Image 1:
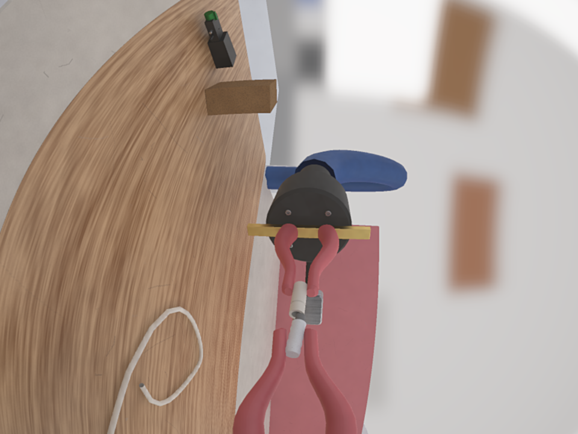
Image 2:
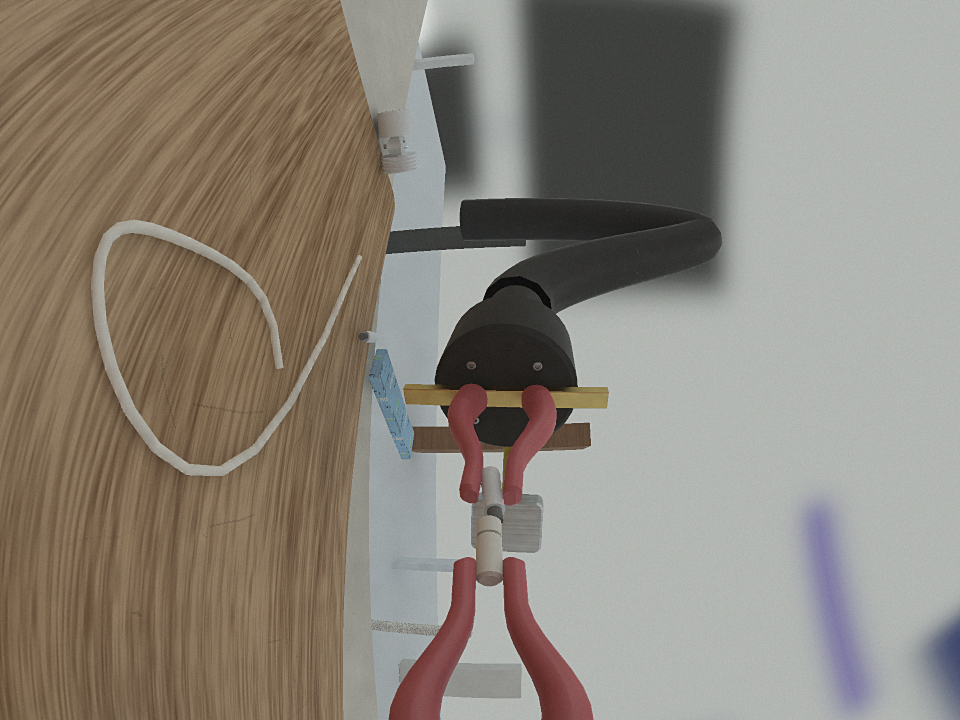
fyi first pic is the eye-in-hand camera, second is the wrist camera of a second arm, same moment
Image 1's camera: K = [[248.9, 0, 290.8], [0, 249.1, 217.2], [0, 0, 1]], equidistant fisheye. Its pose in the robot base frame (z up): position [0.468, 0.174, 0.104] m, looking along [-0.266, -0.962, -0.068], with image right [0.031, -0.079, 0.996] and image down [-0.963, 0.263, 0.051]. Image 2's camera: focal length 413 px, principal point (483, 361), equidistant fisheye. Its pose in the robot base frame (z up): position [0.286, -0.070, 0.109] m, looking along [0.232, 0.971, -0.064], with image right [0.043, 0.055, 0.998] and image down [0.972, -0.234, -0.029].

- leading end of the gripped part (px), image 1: (300, 315)
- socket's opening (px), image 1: (296, 314)
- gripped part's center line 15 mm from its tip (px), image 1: (296, 336)
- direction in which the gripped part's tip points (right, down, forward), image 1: [0.20, -0.49, 0.85]
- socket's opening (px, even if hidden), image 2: (488, 523)
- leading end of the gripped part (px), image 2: (495, 521)
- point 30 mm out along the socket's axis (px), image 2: (488, 469)
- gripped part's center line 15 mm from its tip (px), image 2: (492, 492)
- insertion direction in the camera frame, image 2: [0.00, 0.46, -0.89]
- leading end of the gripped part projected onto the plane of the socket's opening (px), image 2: (495, 523)
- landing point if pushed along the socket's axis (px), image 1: (300, 315)
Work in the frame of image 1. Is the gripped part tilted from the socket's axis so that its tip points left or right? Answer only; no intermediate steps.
right
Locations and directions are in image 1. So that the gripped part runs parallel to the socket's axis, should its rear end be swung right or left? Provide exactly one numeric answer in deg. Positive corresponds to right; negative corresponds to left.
4
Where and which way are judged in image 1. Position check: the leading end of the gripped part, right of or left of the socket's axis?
right
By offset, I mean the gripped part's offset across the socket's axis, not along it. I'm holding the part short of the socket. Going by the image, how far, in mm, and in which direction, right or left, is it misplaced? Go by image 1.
2.5 mm, right
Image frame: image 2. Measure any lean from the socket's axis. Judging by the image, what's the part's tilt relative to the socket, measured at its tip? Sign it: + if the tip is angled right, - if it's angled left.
4°
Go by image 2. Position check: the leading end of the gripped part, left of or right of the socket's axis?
right
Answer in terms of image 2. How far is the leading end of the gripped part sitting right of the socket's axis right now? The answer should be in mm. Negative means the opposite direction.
2.5
